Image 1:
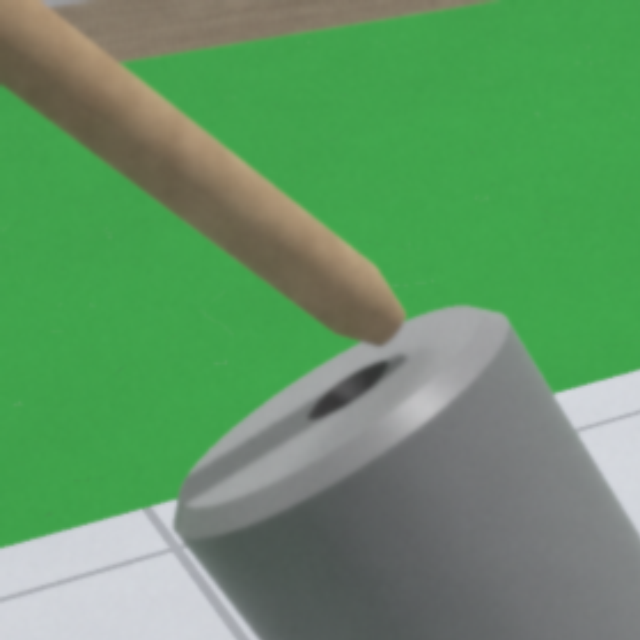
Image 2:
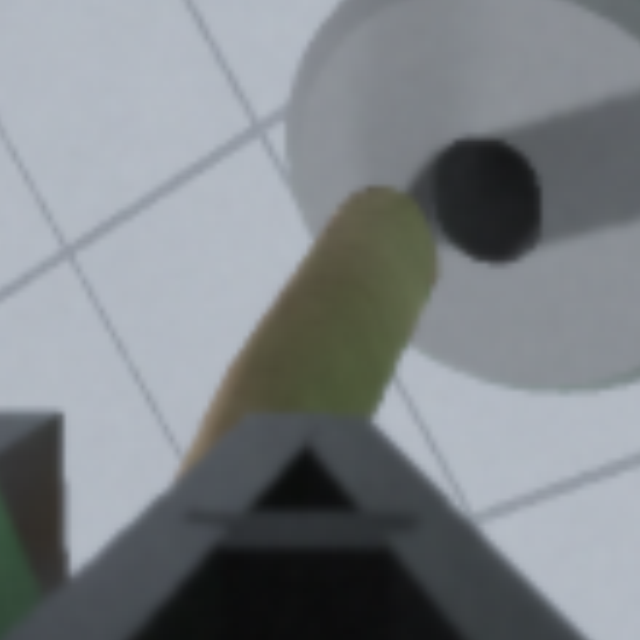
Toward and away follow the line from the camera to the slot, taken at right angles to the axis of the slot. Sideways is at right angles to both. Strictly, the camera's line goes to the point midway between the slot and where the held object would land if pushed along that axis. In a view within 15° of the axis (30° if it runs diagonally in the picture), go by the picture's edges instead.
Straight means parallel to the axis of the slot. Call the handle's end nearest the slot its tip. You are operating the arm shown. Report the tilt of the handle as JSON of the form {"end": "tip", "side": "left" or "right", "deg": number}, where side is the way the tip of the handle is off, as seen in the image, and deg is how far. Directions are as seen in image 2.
{"end": "tip", "side": "left", "deg": 2}

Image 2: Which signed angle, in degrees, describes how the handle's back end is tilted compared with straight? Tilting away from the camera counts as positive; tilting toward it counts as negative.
-21°

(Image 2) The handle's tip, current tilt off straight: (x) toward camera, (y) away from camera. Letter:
y

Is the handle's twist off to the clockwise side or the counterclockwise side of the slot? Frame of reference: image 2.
counterclockwise

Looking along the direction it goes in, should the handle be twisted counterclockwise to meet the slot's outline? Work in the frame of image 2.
No.

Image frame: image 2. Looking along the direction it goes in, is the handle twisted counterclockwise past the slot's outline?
Yes.

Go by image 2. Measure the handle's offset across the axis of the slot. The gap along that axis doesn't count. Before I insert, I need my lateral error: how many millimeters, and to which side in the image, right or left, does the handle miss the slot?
4.1 mm, left

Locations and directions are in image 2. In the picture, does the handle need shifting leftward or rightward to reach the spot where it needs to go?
It needs shifting rightward.

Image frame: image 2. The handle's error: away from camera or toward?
Away from the camera.

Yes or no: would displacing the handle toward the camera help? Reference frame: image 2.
Yes
